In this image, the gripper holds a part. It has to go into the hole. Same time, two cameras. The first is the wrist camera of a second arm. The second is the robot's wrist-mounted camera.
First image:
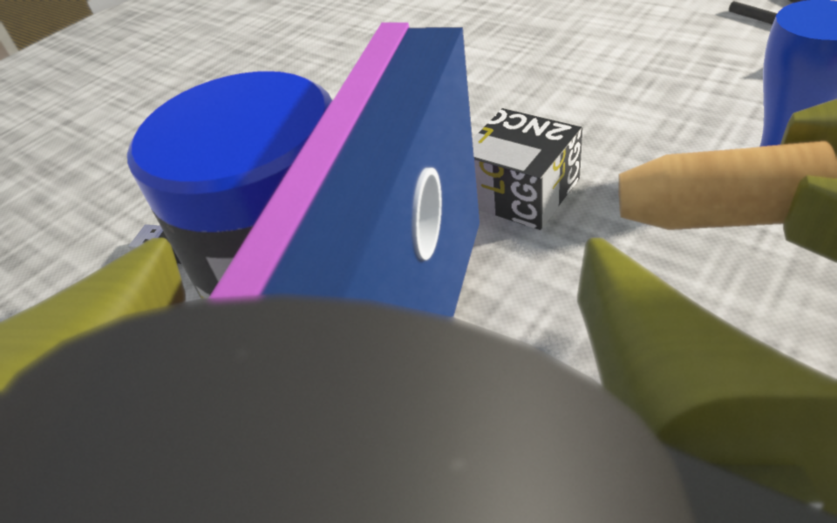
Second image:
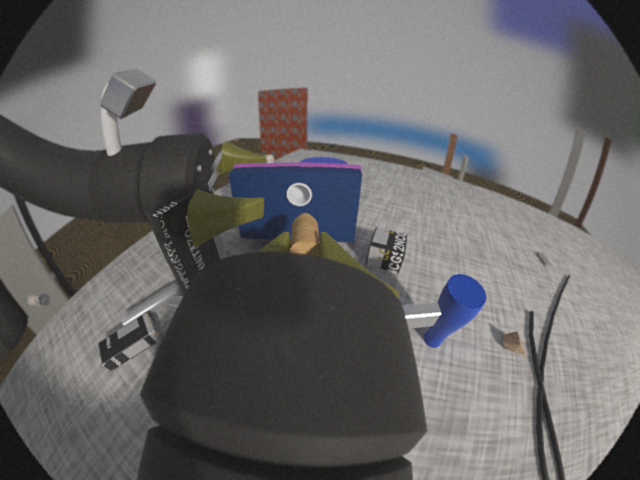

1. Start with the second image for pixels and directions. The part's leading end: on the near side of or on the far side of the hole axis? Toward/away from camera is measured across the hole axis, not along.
near side
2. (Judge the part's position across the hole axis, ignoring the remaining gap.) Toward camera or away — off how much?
3.1 mm toward the camera.
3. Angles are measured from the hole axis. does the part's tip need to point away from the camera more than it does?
no
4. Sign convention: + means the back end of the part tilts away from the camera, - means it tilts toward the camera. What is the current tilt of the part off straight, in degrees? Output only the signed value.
-6.1
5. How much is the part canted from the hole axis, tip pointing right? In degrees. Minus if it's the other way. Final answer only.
-4.4
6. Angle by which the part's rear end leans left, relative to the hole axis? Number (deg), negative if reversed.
-4.4
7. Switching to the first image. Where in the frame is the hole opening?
(429, 214)
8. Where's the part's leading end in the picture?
(619, 195)
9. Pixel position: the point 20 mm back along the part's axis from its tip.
(721, 188)
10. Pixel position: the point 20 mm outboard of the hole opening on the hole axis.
(520, 220)
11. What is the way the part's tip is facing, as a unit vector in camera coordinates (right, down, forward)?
[-0.96, 0.04, 0.26]
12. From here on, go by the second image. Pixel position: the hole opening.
(299, 194)
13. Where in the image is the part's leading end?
(304, 219)
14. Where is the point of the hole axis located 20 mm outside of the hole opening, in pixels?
(295, 206)
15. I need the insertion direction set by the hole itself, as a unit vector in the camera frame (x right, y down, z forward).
[0.04, -0.60, 0.80]
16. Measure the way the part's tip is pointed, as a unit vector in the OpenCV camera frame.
[-0.06, -0.53, 0.85]
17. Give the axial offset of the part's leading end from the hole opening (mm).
40.0
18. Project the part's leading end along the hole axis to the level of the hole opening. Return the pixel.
(309, 193)
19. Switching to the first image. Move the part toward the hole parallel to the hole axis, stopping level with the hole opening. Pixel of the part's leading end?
(437, 185)
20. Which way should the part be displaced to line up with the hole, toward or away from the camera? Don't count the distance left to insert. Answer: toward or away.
toward
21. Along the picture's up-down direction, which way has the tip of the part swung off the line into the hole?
Downward
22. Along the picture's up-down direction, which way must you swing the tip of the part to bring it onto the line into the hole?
Upward
